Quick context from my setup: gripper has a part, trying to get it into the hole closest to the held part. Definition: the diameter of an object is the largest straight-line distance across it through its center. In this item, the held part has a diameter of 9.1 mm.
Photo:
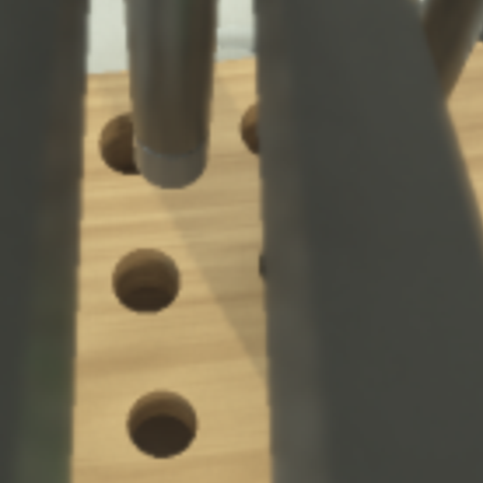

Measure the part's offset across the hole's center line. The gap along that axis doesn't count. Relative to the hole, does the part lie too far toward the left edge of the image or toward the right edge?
It lies too far toward the right edge.
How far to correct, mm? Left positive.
3.8 mm
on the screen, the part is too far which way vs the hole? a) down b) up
b
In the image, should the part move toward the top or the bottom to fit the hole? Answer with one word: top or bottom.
bottom
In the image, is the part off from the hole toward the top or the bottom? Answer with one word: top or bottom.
top
